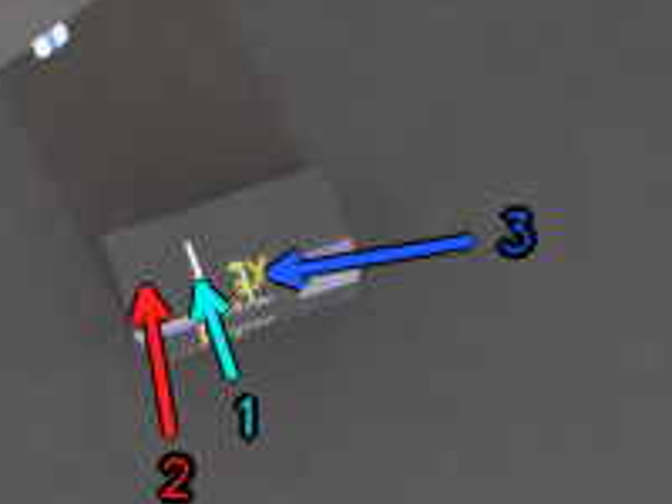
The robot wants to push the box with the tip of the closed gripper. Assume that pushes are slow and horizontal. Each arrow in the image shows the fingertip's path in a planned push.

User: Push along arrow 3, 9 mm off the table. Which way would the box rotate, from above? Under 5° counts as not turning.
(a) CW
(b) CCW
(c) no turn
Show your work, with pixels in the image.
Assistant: The push goes from (469, 241) to (271, 273).
In the image, it goes mostly left.
The center of mass is at (233, 268). Projected to the push's height, it's at (235, 278).
The push's line passes through the center of mass.
Pushing left, through the center of mass, slides it with almost no turn.
Answer: c
